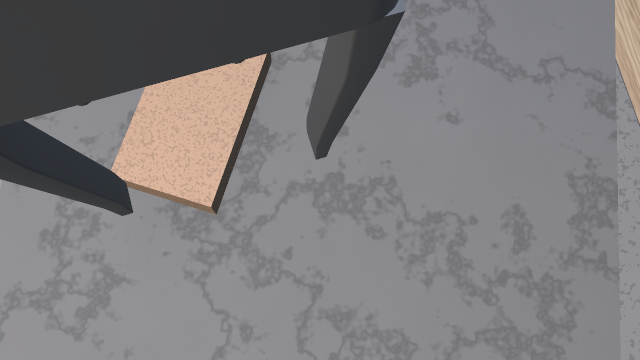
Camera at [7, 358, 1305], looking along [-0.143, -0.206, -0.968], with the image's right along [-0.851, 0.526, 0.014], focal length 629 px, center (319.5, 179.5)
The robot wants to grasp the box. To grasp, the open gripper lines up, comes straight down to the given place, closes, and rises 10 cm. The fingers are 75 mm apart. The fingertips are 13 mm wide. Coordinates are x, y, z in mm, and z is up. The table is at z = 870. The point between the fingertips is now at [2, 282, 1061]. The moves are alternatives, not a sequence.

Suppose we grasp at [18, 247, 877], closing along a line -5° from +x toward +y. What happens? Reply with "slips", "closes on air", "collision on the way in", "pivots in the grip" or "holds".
slips

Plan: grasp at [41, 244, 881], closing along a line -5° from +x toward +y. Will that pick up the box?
No

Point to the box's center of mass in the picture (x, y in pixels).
[194, 115]
